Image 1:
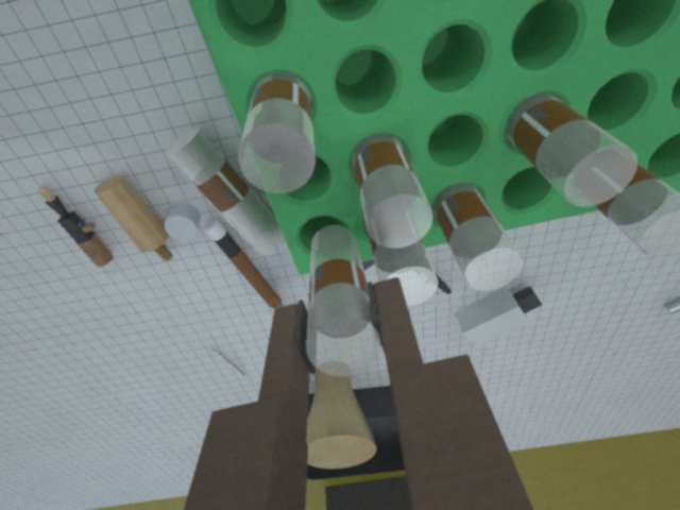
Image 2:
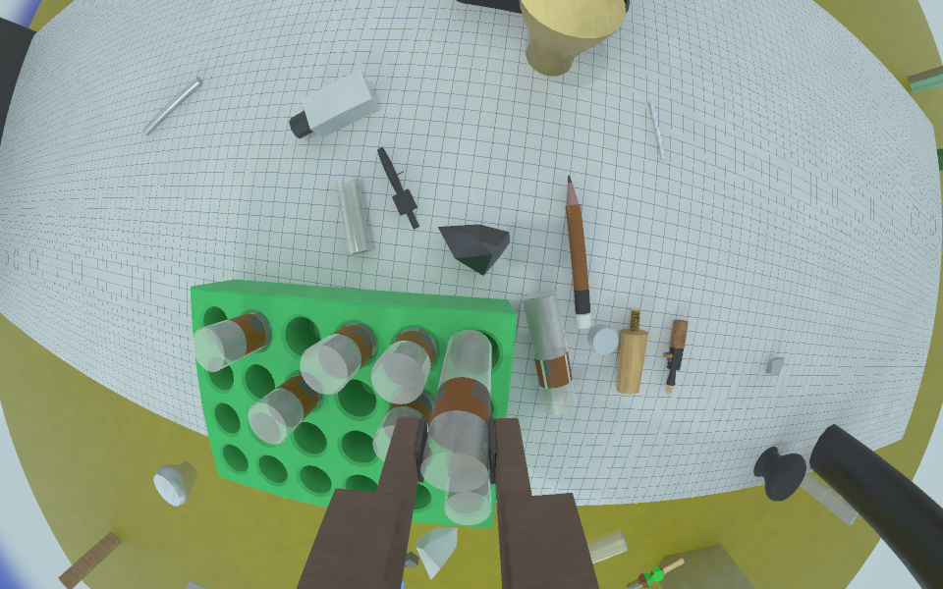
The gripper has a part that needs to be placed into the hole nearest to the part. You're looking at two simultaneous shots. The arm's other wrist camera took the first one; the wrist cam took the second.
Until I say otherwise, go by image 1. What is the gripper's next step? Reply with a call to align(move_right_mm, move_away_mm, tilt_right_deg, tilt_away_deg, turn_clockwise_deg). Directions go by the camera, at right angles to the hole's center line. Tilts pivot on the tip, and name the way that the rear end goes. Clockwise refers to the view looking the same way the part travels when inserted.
align(-5.2, -3.8, 1, 17, 0)
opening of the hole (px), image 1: [323, 237]
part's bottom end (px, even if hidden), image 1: [334, 246]
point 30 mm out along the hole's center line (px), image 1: [326, 277]
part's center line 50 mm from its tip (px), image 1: [338, 293]
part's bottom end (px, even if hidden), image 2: [469, 347]
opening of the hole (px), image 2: [477, 354]
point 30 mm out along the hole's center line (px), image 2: [478, 373]
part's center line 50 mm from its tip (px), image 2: [462, 409]
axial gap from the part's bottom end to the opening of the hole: 3.2 mm
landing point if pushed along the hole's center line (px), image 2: [469, 346]
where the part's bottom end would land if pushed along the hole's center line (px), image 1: [333, 242]
